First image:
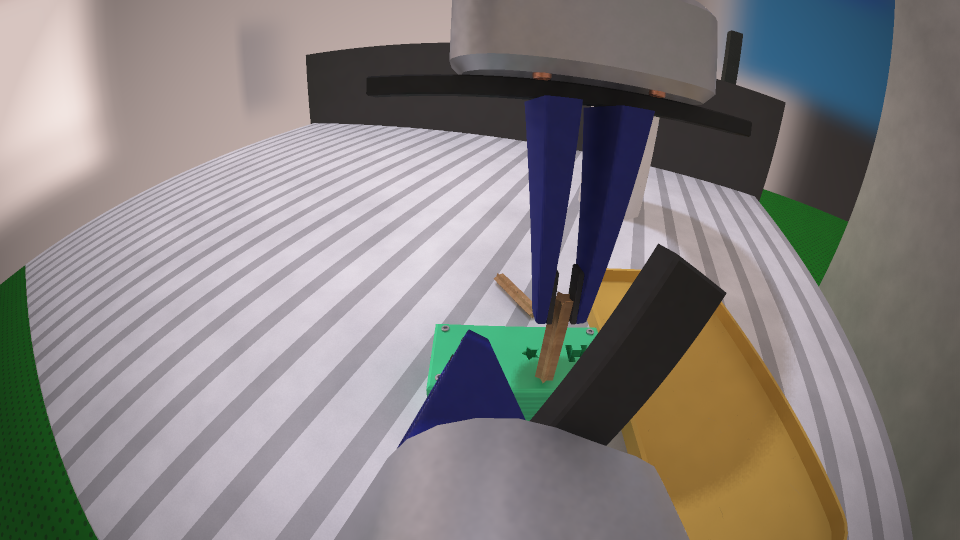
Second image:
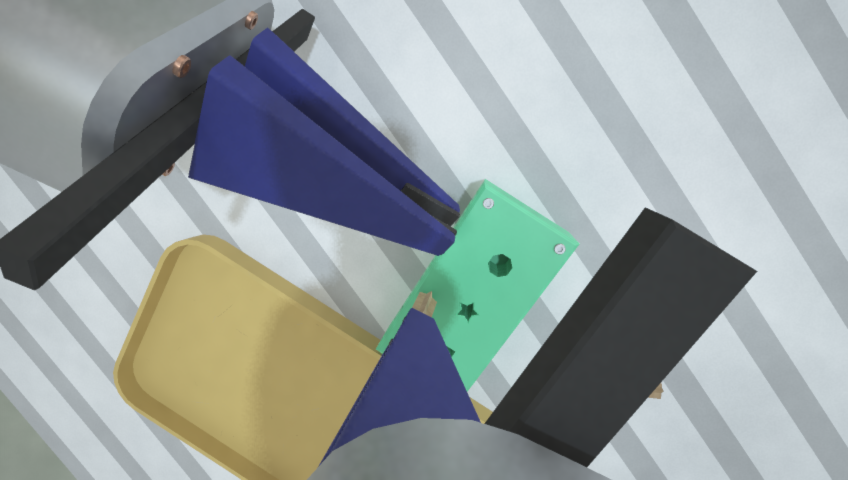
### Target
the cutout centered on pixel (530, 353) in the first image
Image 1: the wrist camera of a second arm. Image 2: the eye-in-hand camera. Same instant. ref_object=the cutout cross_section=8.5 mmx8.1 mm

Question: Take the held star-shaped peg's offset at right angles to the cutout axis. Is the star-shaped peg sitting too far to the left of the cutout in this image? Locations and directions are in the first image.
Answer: No
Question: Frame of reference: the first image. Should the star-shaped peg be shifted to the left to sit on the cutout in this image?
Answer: Yes
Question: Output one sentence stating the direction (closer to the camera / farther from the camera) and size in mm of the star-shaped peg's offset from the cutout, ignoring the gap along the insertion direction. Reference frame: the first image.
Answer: The star-shaped peg is 15.0 mm closer to the camera.
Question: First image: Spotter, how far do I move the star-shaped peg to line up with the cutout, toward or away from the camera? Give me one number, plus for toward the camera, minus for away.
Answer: -15.0 mm
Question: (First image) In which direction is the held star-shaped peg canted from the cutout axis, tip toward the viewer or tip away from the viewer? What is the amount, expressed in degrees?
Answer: 0°
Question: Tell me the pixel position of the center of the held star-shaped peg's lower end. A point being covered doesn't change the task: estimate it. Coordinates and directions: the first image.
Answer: (544, 376)
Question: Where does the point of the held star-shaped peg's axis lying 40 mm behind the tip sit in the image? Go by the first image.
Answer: (561, 306)
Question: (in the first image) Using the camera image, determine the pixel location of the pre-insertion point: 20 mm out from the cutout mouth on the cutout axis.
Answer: (536, 321)
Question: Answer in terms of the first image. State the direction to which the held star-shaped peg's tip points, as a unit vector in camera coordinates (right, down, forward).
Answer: [-0.04, 0.83, 0.55]
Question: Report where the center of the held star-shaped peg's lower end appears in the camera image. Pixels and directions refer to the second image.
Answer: (426, 299)
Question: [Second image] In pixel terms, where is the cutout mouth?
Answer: (467, 311)
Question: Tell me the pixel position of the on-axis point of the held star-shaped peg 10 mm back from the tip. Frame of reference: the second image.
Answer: (422, 308)
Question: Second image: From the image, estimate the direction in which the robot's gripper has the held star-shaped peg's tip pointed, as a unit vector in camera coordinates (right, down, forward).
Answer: [0.16, -0.22, 0.96]
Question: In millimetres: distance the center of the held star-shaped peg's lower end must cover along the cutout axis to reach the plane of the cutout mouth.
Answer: 2.4 mm
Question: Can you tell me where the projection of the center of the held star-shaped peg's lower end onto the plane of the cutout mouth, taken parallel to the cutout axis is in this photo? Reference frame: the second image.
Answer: (427, 297)
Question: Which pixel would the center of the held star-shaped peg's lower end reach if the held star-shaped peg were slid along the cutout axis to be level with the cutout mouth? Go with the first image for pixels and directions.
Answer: (543, 380)
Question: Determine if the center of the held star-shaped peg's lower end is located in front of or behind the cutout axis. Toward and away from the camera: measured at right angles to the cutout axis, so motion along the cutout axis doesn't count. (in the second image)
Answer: in front
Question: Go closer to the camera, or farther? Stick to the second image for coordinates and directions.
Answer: Farther.
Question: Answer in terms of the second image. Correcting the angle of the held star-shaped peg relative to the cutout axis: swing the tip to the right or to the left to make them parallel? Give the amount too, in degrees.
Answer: 0°
